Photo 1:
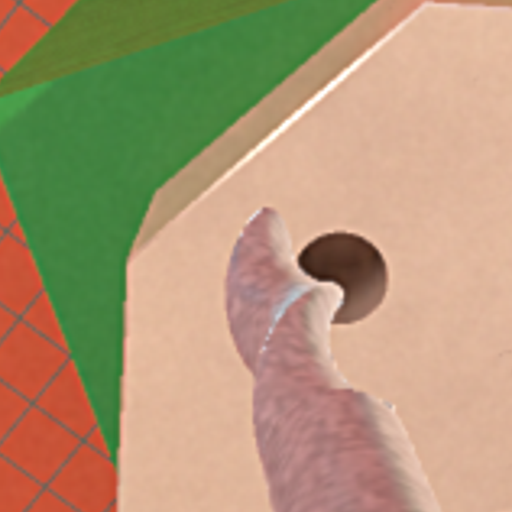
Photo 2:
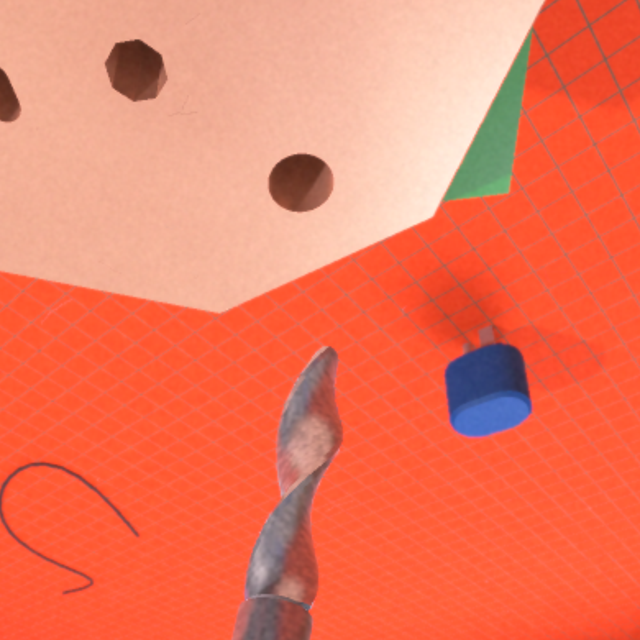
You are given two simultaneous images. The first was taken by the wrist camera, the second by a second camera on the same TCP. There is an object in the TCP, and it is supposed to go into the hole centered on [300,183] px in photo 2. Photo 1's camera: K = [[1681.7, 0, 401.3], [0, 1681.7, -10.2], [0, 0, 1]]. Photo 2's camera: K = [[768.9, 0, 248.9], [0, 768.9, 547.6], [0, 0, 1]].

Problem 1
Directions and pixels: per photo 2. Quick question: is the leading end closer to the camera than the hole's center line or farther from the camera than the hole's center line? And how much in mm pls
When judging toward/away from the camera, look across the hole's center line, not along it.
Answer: 15.2 mm farther
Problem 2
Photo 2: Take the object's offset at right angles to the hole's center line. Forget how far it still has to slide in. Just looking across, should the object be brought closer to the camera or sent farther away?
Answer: closer
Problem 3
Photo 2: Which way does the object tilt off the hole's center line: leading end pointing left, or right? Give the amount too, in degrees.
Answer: 9° right
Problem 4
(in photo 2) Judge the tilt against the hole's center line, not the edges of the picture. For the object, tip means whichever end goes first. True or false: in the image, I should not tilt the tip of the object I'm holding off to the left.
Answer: False
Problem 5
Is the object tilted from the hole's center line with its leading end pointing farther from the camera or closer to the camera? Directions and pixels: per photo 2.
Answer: Farther
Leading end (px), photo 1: (268, 258)
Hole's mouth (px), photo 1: (340, 278)
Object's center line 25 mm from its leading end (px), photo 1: (296, 339)
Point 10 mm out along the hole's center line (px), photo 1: (339, 305)
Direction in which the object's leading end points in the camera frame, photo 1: [-0.18, -0.15, 0.97]
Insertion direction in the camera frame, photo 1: [-0.02, -0.17, 0.99]
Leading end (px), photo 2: (323, 367)
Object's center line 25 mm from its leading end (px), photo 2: (302, 474)
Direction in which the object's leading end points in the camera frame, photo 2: [0.19, -0.86, 0.48]
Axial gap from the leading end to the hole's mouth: 32.8 mm
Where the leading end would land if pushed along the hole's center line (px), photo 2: (320, 247)
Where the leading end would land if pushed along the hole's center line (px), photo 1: (283, 176)
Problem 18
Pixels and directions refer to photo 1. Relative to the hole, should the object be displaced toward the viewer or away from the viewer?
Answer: Away from the viewer
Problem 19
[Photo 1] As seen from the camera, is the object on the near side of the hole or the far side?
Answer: near
